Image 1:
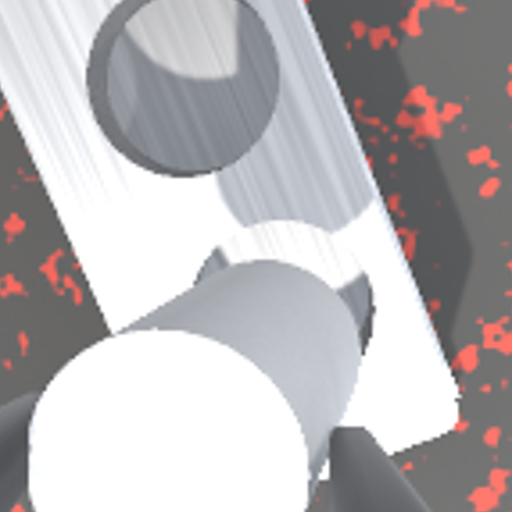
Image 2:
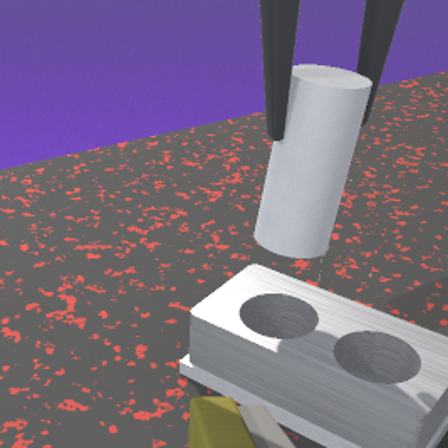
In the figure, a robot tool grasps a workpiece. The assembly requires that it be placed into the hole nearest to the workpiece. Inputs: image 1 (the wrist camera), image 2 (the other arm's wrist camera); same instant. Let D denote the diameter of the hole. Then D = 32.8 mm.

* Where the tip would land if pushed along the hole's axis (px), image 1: (271, 316)
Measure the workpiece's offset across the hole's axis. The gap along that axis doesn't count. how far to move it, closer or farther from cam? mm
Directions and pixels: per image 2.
closer, 2 mm
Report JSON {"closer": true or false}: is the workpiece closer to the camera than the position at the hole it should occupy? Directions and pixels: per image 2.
{"closer": false}
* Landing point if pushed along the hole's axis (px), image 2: (281, 313)
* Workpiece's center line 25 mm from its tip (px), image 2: (304, 181)
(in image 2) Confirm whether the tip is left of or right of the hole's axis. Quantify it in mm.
1 mm right
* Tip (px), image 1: (264, 355)
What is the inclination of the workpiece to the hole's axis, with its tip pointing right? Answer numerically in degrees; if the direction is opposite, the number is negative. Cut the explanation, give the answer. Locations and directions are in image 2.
-6
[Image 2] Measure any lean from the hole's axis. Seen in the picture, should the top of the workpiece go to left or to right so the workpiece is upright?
left
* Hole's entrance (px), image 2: (278, 315)
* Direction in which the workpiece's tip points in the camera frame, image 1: [0.21, -0.23, 0.95]
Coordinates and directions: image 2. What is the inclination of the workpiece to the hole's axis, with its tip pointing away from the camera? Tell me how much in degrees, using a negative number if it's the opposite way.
-4
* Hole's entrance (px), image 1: (281, 313)
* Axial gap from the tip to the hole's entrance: 35 mm
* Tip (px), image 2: (290, 240)
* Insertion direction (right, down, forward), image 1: [0.09, -0.25, 0.96]
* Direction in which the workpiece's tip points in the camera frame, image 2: [-0.10, 0.84, 0.54]
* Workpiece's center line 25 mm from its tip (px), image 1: (234, 390)
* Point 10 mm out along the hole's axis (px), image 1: (279, 323)
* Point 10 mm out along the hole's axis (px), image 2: (281, 295)
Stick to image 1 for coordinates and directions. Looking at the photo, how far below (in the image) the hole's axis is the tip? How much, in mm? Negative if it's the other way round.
1
